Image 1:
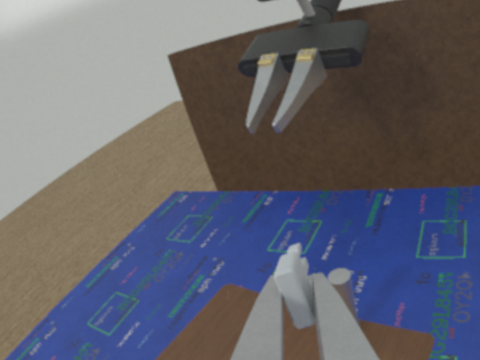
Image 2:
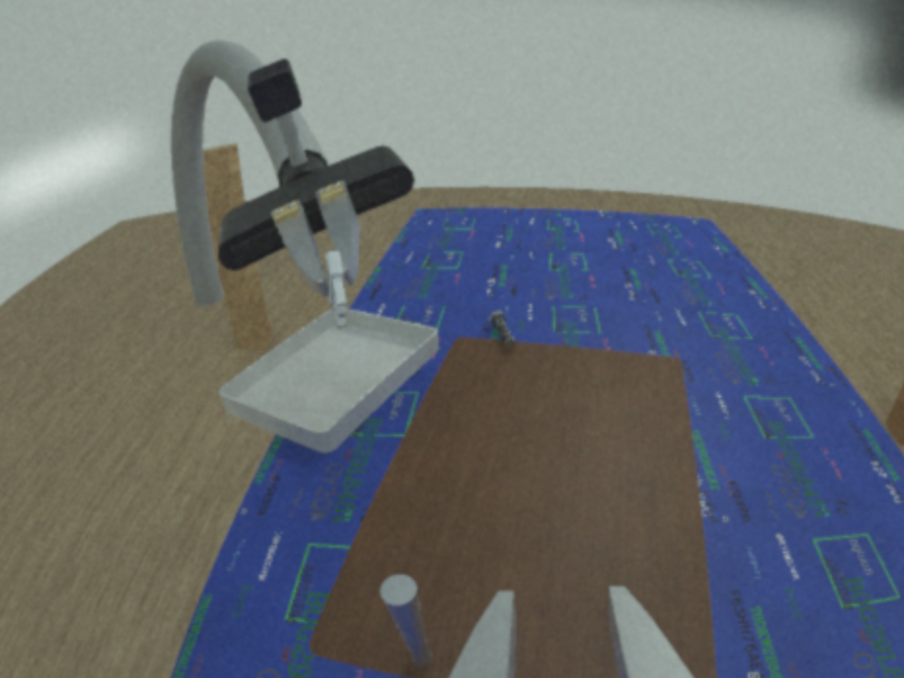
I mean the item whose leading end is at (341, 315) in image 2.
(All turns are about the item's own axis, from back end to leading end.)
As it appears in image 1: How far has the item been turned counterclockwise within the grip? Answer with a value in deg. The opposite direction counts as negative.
+18.0
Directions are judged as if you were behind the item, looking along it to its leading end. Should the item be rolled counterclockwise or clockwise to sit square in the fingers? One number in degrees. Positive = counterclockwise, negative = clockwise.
-18.0
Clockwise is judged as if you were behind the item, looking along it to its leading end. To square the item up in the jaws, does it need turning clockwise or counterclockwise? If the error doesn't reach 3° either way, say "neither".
clockwise
